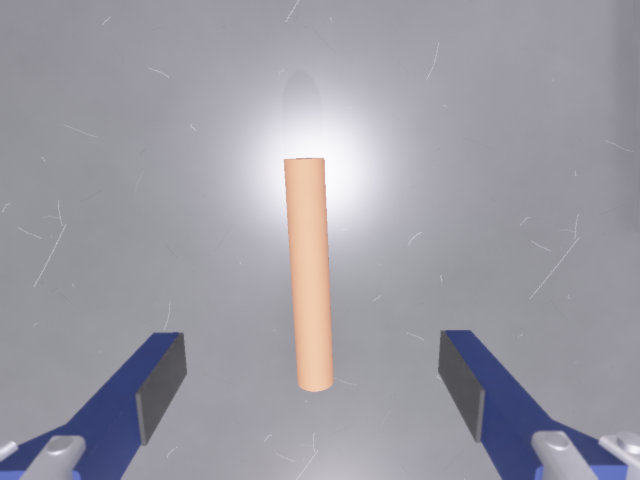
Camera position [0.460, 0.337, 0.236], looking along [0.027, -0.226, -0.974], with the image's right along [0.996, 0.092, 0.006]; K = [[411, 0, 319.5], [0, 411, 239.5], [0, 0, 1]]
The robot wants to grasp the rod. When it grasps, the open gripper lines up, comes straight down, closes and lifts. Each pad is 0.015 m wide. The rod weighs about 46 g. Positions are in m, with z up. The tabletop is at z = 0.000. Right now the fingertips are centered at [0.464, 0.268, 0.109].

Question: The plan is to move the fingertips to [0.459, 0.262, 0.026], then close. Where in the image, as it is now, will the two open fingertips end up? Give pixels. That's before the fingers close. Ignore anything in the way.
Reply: [222, 286] and [382, 285]

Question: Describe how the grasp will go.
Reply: The fingers miss it, and close on air.

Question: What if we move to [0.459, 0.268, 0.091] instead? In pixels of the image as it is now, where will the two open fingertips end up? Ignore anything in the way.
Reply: [187, 327] and [411, 326]

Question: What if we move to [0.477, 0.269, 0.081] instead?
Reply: [238, 319] and [449, 317]

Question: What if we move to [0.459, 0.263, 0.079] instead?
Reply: [195, 327] and [403, 325]

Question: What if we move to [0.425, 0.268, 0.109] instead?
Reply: [67, 343] and [323, 341]

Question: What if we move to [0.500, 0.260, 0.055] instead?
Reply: [295, 318] and [477, 317]

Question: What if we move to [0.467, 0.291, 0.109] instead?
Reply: [196, 290] and [458, 288]

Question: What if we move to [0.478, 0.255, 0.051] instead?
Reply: [251, 319] and [428, 318]

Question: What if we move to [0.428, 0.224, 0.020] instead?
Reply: [169, 340] and [320, 339]
